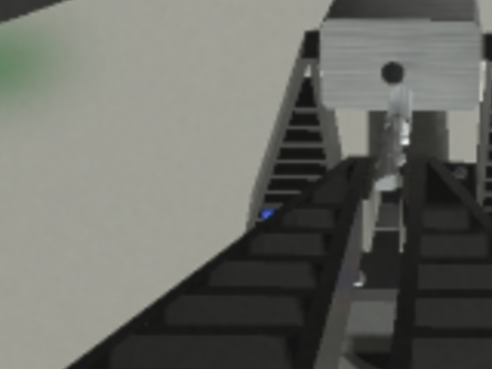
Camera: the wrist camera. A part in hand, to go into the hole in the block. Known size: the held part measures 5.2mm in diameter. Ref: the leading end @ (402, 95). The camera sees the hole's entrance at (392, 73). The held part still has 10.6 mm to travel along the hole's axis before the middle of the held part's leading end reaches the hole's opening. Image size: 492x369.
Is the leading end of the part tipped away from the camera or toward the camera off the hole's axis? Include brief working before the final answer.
Leading end at (402, 95)
50 mm back along its center line: (393, 154)
If it were straight, that would be at (387, 190)
The difference has a component of 35.1 px toward the camera
At about 5.02 px/mm, that's 35.1 / 5.02 = 7.0 mm
Its back end leans asin(7.0 / 50) = 8° that way, so its leading end points away from the camera
Answer: away

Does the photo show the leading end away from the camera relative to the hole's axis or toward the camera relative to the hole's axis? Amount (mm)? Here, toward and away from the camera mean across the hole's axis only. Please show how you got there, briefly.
Leading end at (402, 95), hole at (392, 73)
Gap along the axis ≈ 10.6 mm
Pushed straight in, it lands at (404, 81)
Its miss has a component of 5.9 px away from the camera
Scale that way ≈ 3.82 px/mm
Offset = 5.9 / 3.82 = 1.5 mm
Answer: 1.5 mm away

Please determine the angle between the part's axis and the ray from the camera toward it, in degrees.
12
